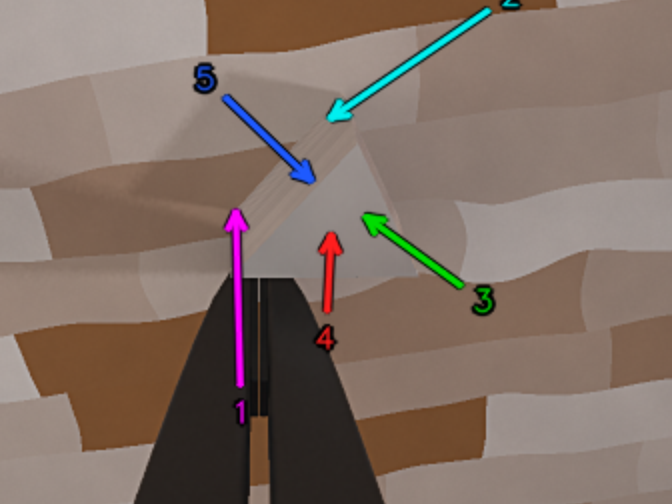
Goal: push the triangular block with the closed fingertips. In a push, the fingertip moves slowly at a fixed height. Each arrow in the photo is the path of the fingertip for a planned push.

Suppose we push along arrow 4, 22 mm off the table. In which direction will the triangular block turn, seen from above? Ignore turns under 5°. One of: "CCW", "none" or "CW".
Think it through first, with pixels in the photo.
The push goes from (327, 310) to (331, 235).
In the photo, it goes mostly up.
The center of mass is at (329, 201). Projected to the push's height, it's at (331, 214).
The push's line passes through the center of mass.
Pushing up, through the center of mass, slides it with almost no turn.
Answer: none
